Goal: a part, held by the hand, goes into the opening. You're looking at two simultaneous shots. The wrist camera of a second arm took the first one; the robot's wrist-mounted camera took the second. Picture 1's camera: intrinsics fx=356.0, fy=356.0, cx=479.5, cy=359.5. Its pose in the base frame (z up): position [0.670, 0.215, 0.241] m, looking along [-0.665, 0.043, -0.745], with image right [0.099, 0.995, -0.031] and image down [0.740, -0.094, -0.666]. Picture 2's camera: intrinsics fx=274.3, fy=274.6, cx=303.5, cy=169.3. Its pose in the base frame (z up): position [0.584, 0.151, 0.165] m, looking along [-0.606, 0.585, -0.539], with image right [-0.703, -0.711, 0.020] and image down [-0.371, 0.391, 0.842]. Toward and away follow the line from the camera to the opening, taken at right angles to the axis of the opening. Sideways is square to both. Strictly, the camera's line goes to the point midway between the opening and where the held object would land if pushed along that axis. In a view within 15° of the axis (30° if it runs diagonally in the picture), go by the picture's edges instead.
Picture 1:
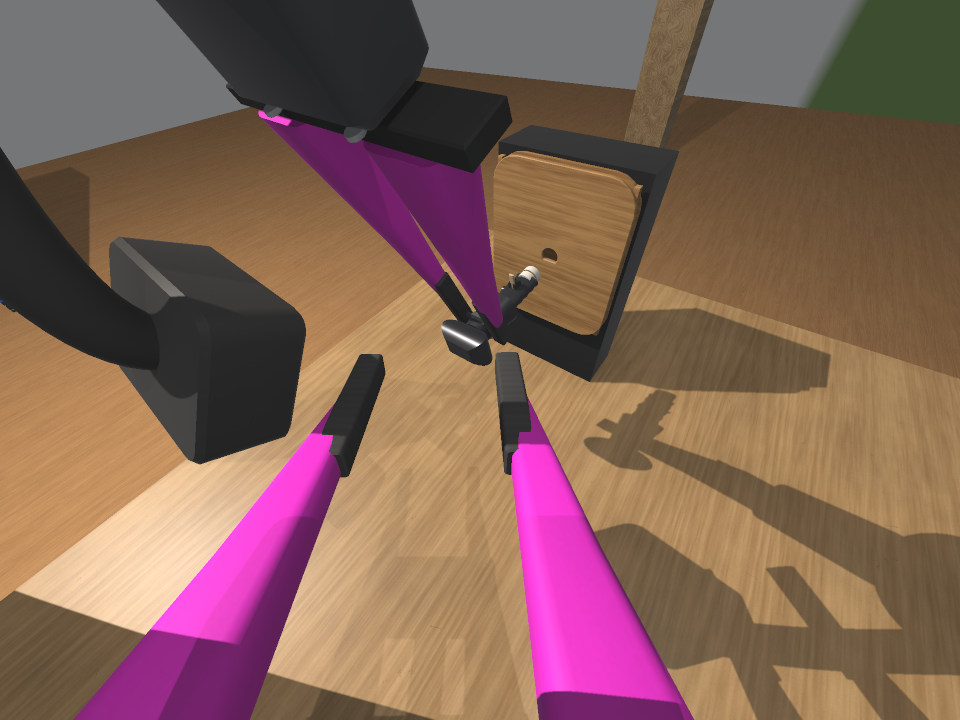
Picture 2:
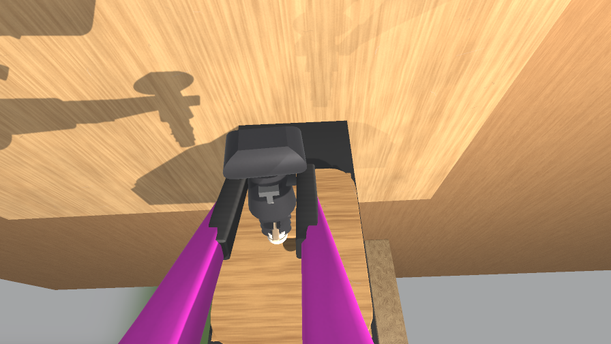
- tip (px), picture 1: (533, 273)
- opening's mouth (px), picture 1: (549, 256)
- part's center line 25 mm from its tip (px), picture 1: (509, 298)
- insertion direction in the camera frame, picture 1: [0.59, -0.61, 0.52]
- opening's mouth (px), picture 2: (291, 241)
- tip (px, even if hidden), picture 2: (277, 235)
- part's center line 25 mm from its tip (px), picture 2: (273, 209)
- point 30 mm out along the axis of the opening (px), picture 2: (286, 224)
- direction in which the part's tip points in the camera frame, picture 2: [0.00, 0.66, 0.76]
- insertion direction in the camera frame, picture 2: [0.04, 0.54, 0.84]
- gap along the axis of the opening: 29.5 mm
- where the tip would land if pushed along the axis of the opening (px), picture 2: (283, 251)
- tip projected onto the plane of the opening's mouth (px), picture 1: (557, 251)
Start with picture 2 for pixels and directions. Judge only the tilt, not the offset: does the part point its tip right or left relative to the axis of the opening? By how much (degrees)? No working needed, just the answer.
5° left
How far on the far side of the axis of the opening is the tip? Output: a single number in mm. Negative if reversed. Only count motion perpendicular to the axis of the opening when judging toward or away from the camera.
-4.0
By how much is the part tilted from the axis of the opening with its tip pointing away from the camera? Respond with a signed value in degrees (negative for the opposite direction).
-7
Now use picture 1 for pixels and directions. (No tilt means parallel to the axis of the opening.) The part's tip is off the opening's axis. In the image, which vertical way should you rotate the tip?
Down
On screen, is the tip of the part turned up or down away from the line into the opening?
up
